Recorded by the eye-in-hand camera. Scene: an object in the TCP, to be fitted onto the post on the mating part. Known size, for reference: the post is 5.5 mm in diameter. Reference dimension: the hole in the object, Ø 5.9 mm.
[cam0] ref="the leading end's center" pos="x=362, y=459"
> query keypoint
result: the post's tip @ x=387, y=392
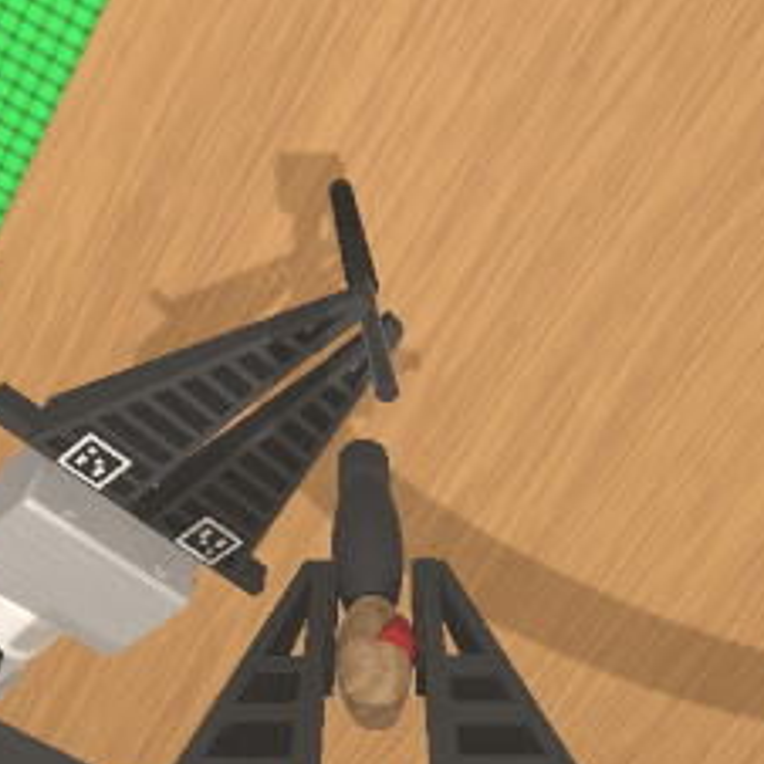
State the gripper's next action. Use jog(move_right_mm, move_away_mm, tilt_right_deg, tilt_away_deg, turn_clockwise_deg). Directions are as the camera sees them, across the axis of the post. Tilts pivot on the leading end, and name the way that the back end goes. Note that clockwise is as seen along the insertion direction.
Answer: jog(8.1, -7.8, 3, 3, 0)
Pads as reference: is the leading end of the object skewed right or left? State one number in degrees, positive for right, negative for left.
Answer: -2
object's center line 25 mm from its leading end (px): x=366, y=536
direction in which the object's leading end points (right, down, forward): [-0.05, -0.38, 0.92]
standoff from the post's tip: 12.2 mm
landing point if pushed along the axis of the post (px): x=357, y=427
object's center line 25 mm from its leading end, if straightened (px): x=375, y=540
